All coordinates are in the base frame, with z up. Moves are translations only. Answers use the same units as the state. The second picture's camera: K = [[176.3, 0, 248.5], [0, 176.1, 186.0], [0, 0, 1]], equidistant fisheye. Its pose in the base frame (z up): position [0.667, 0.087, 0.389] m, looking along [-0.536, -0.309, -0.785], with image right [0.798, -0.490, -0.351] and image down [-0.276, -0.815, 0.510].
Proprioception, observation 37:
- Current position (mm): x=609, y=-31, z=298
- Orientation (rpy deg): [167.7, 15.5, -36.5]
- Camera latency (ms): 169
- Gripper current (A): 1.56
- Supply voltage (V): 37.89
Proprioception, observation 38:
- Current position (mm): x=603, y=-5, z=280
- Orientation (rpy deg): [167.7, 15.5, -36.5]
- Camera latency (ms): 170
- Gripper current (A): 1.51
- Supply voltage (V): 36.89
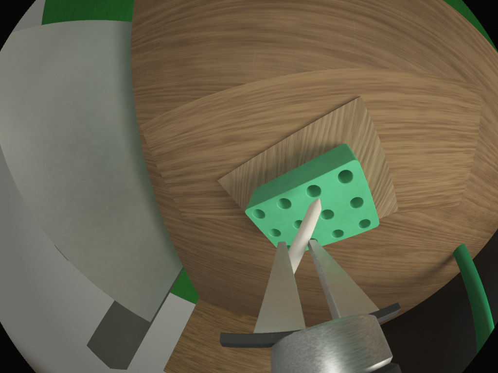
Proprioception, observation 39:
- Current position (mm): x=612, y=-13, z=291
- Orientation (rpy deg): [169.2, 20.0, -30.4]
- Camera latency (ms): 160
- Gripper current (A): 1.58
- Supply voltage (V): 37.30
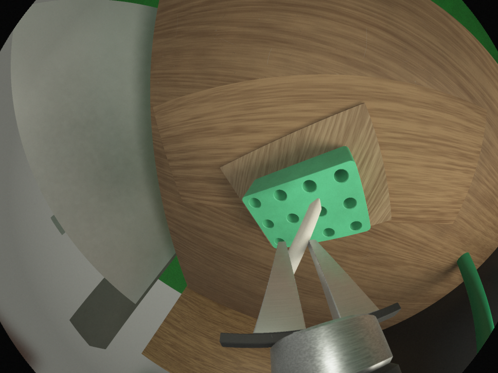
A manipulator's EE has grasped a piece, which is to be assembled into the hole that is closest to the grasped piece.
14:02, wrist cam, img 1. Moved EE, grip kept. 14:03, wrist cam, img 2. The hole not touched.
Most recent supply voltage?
37.30 V
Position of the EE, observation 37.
x=609, y=-31, z=298
